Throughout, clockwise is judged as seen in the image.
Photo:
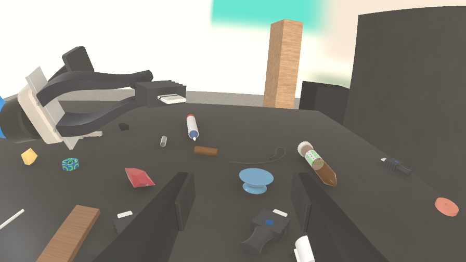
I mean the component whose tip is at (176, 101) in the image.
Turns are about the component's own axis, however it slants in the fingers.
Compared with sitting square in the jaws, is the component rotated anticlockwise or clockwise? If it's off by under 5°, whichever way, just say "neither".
Clockwise
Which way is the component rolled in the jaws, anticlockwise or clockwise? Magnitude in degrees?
Clockwise, 24°
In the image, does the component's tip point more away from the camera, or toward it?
Toward
